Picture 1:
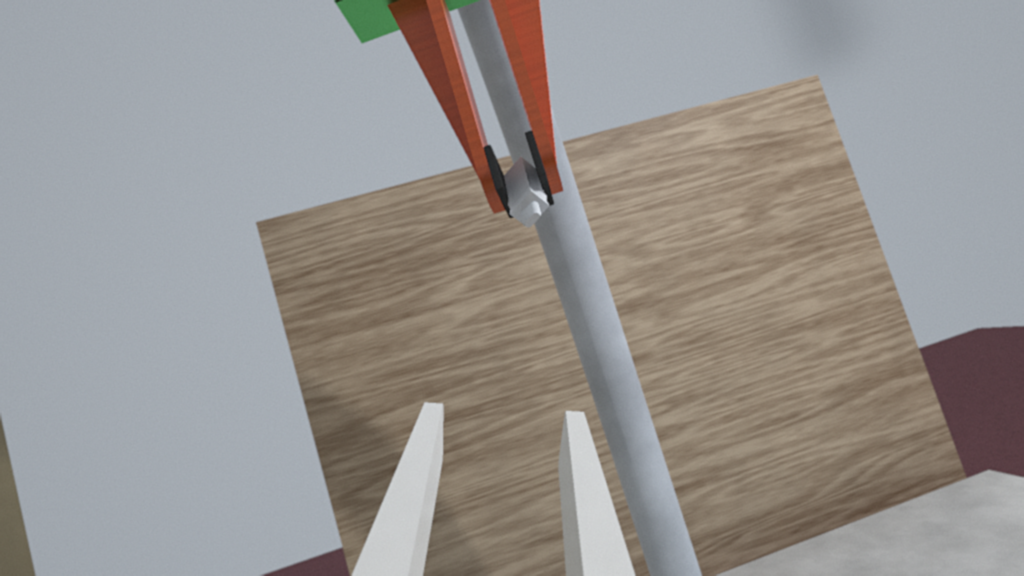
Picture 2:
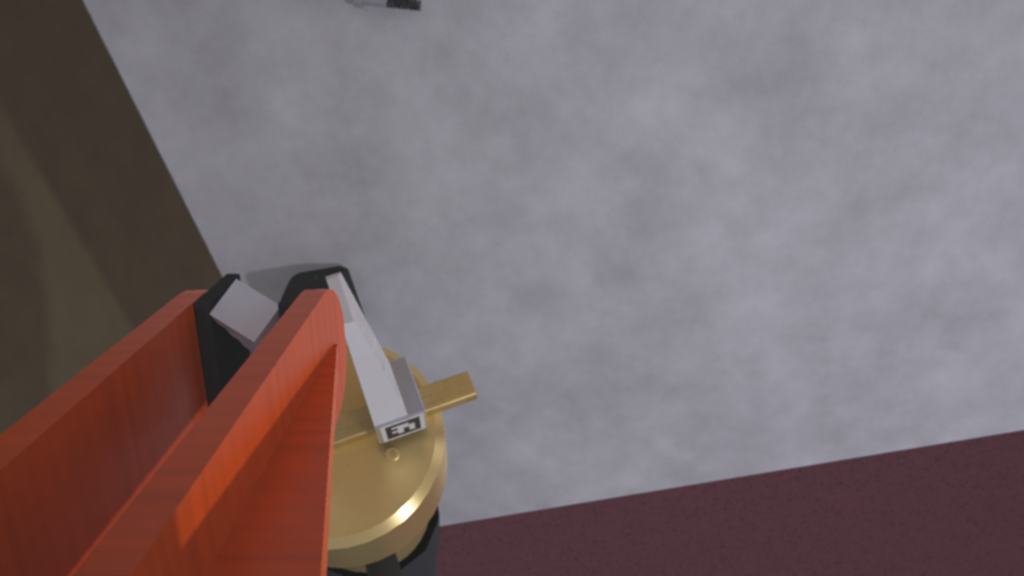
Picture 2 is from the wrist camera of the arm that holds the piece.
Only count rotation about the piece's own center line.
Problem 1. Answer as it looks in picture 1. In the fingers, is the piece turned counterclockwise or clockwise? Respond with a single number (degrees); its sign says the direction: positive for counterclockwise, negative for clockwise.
+31
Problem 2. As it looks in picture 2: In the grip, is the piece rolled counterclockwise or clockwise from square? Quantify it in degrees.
31° clockwise
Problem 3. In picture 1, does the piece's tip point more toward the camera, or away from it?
Toward
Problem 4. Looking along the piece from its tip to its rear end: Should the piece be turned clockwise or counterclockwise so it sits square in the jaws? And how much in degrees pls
31° clockwise
